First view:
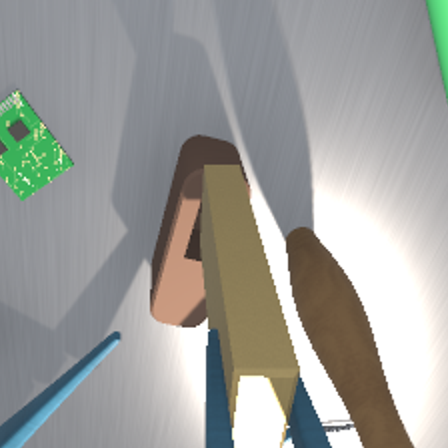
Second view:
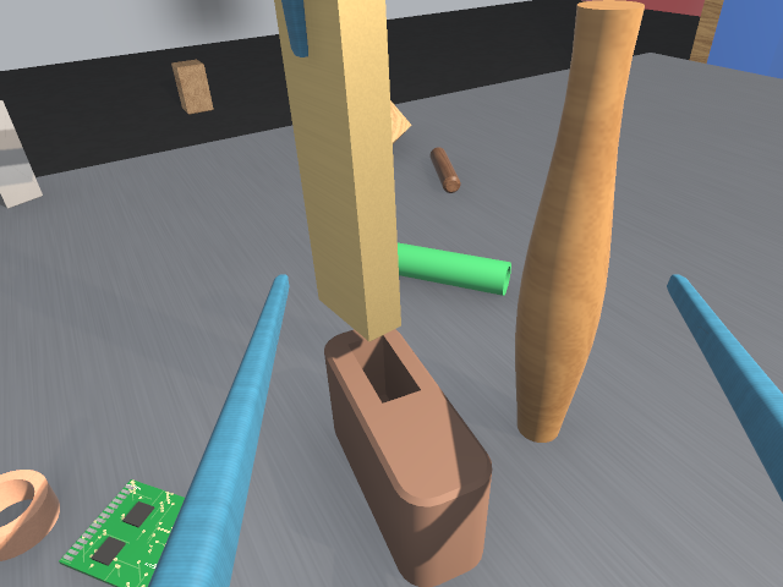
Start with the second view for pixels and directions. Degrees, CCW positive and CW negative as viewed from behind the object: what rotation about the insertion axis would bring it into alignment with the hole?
-13°
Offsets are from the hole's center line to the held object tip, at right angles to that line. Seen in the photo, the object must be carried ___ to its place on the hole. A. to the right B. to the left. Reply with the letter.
A
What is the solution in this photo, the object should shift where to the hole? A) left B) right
B
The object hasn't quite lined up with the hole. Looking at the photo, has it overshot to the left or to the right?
It has overshot to the left.
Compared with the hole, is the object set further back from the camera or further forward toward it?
Further back
